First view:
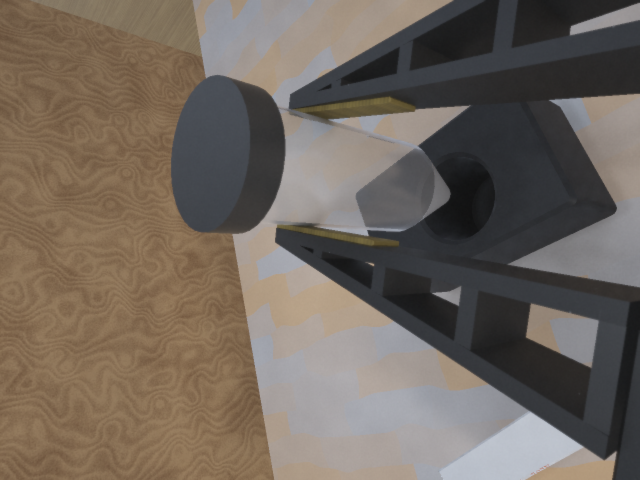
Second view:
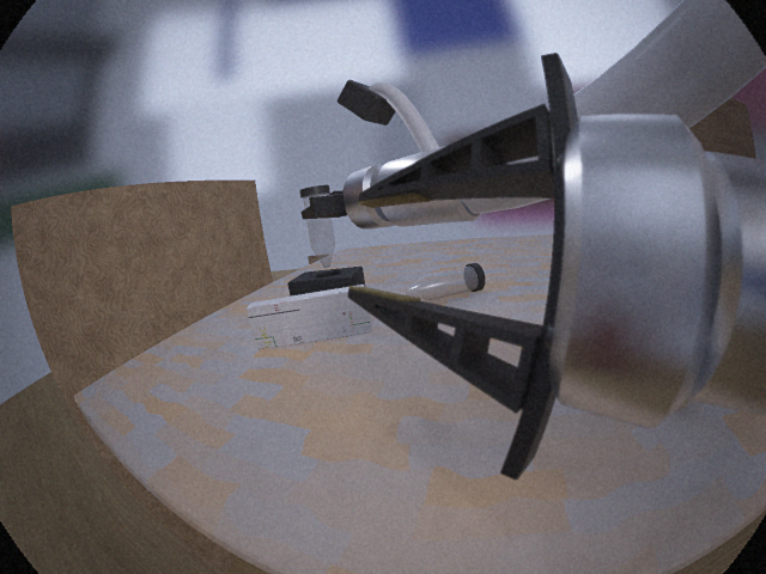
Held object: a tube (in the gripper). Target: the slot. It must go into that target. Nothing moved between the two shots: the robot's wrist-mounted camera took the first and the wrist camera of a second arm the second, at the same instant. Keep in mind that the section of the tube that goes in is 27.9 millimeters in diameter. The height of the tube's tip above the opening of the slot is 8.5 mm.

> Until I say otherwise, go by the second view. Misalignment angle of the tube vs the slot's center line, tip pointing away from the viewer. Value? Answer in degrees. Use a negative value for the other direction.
0
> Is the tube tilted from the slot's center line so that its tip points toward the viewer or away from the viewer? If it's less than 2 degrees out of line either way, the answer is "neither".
neither
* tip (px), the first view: x=441, y=194
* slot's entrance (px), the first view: x=453, y=198
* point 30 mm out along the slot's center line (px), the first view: x=402, y=189
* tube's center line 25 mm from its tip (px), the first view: x=396, y=187
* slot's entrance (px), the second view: x=327, y=274
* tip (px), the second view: x=326, y=266
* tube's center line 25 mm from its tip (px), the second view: x=323, y=245
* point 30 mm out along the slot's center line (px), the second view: x=323, y=248
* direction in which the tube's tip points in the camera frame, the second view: [0.13, 0.95, 0.27]
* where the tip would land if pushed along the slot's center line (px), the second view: x=328, y=274
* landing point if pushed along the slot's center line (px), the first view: x=454, y=196
